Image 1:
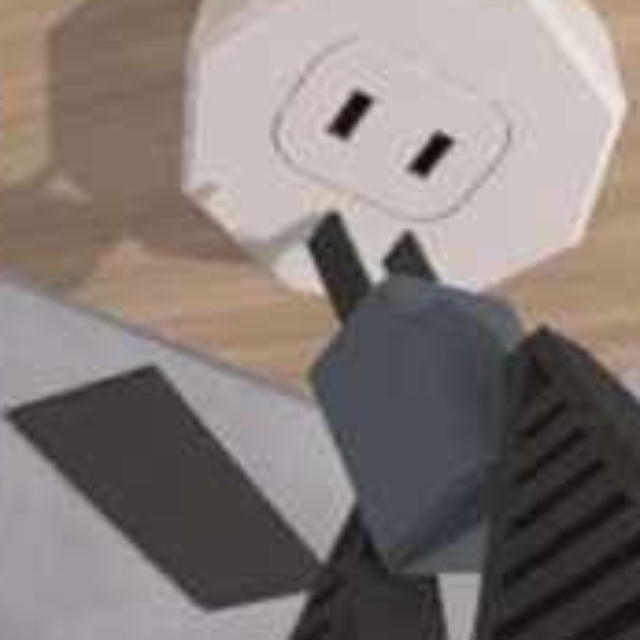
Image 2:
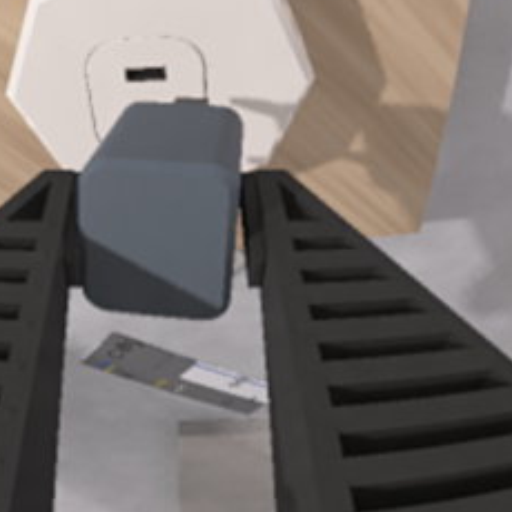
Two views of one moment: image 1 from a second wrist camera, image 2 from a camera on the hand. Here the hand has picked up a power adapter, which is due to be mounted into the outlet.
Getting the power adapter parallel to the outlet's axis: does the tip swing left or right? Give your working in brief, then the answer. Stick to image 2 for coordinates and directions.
Tip at [191, 133]
30 mm back along its center line: [172, 194]
If it were straight, that would be at [197, 253]
The difference has a component of 25.6 px left
At about 6.63 px/mm, that's 25.6 / 6.63 = 3.9 mm
Its back end leans asin(3.9 / 30) = 7° that way, so its tip points right
Answer: Left

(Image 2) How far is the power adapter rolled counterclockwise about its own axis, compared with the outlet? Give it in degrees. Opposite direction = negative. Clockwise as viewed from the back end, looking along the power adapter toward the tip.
-4

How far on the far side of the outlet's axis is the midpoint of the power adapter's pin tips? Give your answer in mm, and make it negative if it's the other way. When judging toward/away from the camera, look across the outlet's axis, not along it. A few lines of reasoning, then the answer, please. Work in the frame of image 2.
Image 2: tip at [191, 133], outlet at [148, 100]
Image 1: tip at [359, 235], outlet at [391, 135]
Let g be the gap along the axis, d the offset away from image 2's camera, and s the offset to the right in image 2
s ≈ 8.4 mm
In image 2 it looks 5.9 mm out along the axis: 0.58 g + 0.81 d - 0.04 s = 5.9
In image 1 it looks 13.3 mm out along the axis: 0.58 g - 0.44 d + 0.69 s = 13.3
Solving: g = 12.2 mm, d = -1.0 mm
Answer: -1.0

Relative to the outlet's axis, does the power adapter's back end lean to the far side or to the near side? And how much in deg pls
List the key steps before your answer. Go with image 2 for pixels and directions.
If it were straight, the power adapter would be seen about 38° from end-on
It's seen about 18° from end-on
Its back end leans 38 - 18 = 20° to the near side, so its tip points to the far side
Answer: Near side, 20°

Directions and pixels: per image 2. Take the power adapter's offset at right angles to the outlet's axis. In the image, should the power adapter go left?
Yes

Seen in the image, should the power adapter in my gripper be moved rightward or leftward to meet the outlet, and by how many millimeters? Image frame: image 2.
Leftward, 8.4 mm

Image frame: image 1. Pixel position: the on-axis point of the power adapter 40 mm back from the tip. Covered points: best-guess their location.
[476, 478]

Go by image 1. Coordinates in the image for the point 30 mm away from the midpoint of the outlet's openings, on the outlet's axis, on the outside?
[385, 285]

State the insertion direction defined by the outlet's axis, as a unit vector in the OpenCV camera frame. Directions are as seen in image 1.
[-0.01, -0.73, 0.68]

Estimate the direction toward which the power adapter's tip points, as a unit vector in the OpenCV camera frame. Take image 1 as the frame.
[-0.37, -0.75, 0.55]

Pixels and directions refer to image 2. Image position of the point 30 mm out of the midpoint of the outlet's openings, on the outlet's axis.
[144, 203]

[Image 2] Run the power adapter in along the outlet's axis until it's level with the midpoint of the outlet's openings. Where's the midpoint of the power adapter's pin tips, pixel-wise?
[189, 96]

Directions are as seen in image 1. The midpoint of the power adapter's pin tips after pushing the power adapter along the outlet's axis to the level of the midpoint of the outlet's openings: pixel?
[363, 179]
